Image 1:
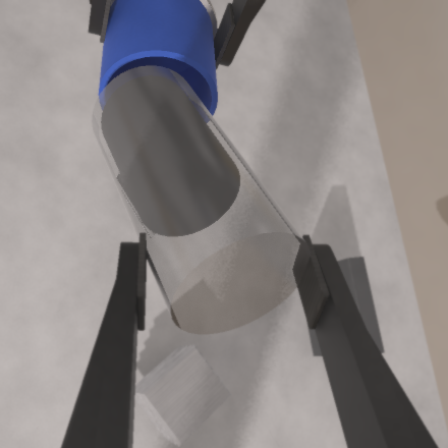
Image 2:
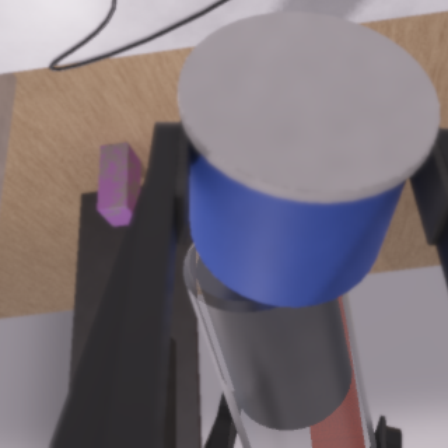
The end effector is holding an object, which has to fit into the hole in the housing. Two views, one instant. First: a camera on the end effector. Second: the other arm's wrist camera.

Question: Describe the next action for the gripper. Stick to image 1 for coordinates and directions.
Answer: Tilt the object's rear end 19 degrees left and 14 degrees to the far side, pivoting on its tip. Shift the object 3.7 mm right and 1.8 mm to the far side. Then guide it straight in.
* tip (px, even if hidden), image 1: (144, 115)
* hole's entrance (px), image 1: (158, 101)
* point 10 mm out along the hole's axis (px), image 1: (158, 129)
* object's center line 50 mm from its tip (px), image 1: (225, 257)
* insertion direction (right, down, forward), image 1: [-0.04, -0.87, 0.48]
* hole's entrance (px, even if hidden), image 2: (286, 218)
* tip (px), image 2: (259, 247)
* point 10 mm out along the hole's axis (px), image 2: (280, 252)
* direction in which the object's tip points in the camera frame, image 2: [-0.19, -0.86, -0.46]
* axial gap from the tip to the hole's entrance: 7.1 mm
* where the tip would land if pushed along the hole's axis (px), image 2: (262, 223)
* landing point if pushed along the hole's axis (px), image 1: (144, 95)

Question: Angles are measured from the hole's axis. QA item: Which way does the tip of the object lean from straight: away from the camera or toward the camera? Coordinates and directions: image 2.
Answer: The tip leans 14° away from the camera.

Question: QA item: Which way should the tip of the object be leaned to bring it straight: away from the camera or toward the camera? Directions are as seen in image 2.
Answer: The tip should be leaned 14° toward the camera.
